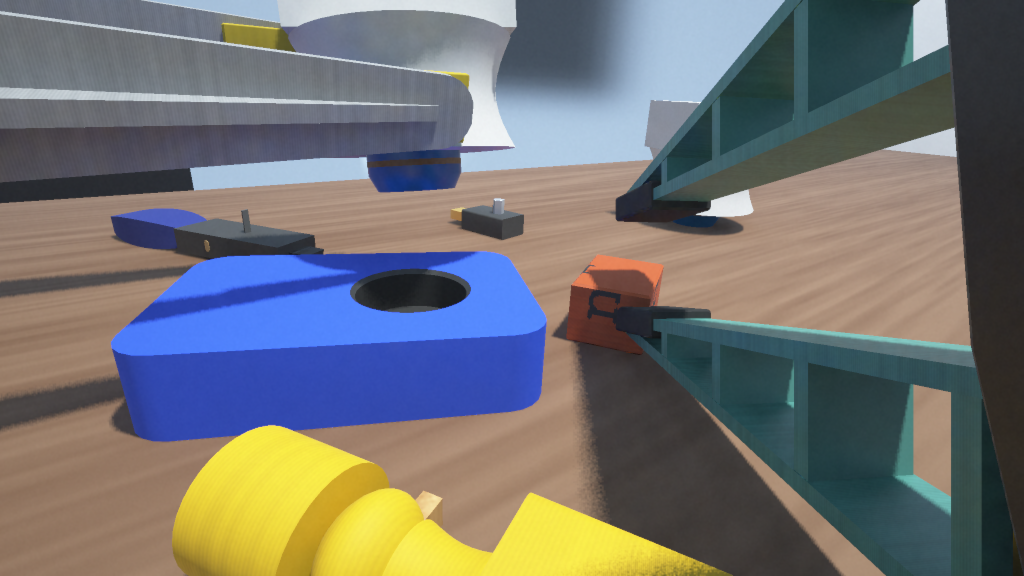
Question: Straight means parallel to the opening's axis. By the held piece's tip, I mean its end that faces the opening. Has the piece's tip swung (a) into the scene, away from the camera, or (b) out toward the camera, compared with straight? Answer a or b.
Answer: b
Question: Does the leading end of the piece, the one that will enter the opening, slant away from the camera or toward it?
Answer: toward
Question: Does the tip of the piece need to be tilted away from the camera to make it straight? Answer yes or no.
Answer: yes
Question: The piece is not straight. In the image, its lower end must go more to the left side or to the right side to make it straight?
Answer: left
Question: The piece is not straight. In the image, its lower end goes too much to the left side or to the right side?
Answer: right
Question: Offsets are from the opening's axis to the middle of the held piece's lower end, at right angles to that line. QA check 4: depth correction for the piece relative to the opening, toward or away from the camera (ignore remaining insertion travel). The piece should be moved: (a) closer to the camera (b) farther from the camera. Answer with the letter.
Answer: a
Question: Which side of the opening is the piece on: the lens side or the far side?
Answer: the far side
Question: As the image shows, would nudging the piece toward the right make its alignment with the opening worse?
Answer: Yes
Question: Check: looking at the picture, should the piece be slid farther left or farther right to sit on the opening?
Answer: Farther left
